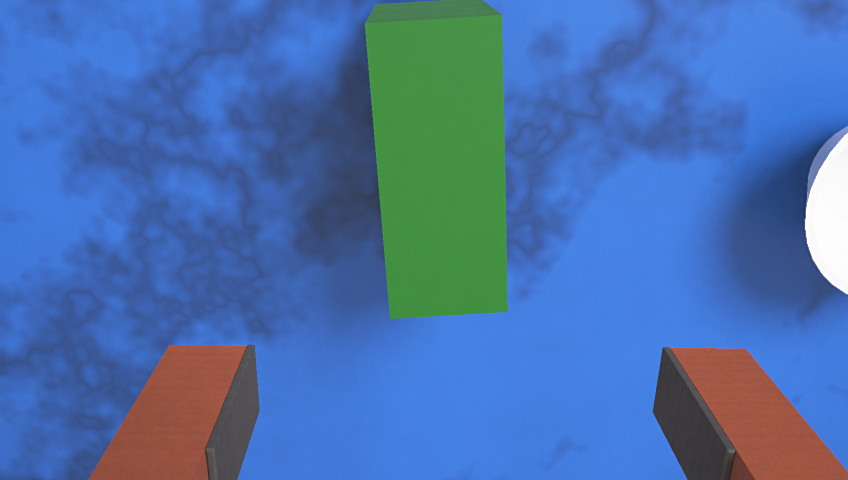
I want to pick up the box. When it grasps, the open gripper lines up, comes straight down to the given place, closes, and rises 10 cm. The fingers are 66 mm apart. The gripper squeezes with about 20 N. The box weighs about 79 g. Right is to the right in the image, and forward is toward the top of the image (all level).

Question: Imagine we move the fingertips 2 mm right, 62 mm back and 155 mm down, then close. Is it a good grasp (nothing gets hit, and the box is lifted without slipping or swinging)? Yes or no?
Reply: No

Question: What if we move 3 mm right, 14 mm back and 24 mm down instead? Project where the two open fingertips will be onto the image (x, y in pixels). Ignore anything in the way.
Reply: (302, 374) and (628, 376)

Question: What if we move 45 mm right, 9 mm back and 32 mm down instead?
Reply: (507, 328) and (818, 331)

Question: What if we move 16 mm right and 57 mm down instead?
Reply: (372, 245) and (650, 248)

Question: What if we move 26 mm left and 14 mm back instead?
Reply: (111, 450) and (497, 451)

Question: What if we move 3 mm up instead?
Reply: (254, 386) and (661, 388)

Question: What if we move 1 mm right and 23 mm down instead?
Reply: (288, 311) and (626, 314)

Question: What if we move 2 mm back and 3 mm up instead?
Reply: (254, 397) and (661, 399)
